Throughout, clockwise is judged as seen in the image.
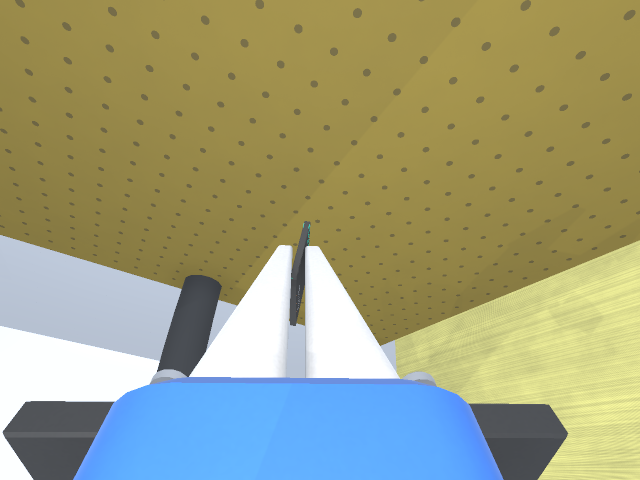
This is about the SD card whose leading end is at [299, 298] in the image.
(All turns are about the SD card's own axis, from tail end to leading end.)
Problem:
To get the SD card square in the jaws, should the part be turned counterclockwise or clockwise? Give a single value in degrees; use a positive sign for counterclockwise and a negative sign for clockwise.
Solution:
10
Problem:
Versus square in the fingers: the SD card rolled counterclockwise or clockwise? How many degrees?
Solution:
Clockwise, 10°
